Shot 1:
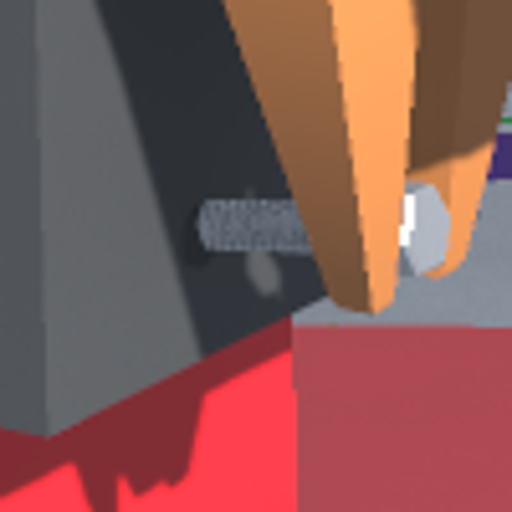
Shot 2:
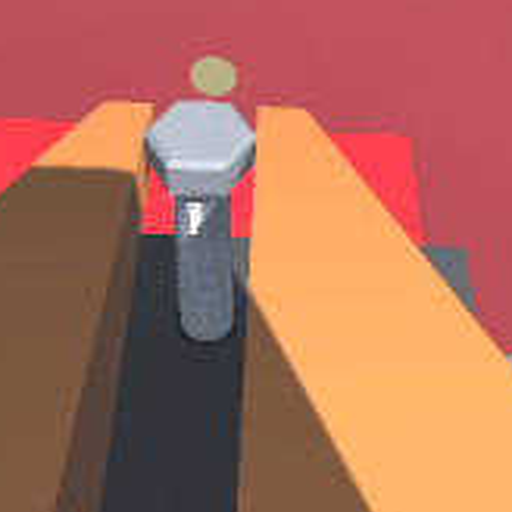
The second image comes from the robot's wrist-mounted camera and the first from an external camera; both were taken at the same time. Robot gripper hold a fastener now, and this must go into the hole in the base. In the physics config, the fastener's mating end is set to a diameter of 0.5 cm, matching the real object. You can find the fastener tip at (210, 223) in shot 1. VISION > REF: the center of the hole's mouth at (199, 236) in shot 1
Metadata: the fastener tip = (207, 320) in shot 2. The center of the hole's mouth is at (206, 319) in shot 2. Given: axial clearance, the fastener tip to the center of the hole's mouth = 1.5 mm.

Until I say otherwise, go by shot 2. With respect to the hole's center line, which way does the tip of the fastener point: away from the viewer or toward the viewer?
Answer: away
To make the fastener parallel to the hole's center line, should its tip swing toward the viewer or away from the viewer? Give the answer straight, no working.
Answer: toward
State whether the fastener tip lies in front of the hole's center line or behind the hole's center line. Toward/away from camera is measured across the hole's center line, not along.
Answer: in front
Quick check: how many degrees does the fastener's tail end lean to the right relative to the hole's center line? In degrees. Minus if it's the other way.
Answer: -1
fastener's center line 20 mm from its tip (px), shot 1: (390, 229)
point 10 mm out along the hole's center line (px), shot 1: (288, 252)
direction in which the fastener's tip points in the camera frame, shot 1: [-0.82, 0.03, 0.57]
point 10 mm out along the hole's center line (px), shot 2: (205, 241)
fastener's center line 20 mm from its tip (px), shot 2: (201, 169)
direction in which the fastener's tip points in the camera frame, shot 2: [-0.01, 0.72, 0.70]
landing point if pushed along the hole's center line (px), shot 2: (207, 331)
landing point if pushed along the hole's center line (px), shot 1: (198, 221)
